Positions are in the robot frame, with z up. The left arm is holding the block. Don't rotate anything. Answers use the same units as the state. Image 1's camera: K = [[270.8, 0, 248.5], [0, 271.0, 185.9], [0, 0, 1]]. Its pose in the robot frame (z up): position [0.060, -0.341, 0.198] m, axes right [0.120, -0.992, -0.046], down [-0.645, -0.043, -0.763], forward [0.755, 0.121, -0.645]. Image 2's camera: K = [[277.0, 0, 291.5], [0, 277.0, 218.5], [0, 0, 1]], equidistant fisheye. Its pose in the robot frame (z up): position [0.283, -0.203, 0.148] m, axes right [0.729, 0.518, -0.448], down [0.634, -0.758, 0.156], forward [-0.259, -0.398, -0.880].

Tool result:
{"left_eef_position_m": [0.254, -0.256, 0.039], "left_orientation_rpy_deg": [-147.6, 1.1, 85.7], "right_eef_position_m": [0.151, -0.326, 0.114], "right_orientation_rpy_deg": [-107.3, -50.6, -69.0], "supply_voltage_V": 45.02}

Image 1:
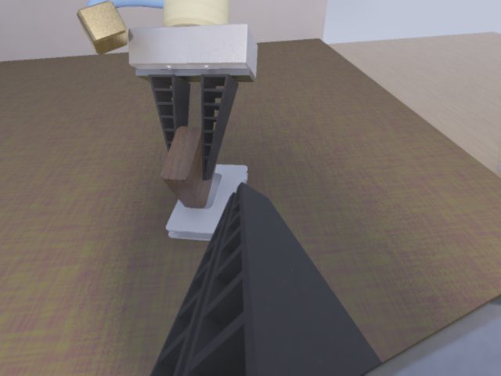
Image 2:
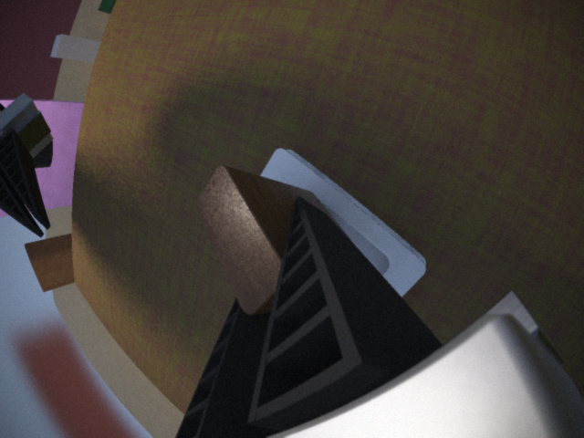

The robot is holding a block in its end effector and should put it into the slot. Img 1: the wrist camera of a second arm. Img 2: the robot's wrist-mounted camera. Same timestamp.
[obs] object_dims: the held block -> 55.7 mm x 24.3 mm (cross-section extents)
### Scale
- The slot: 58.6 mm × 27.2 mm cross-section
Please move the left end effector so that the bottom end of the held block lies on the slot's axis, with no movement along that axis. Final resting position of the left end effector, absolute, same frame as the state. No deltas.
[0.259, -0.258, 0.039]

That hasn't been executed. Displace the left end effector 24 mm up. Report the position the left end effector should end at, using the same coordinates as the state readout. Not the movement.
[0.254, -0.256, 0.063]
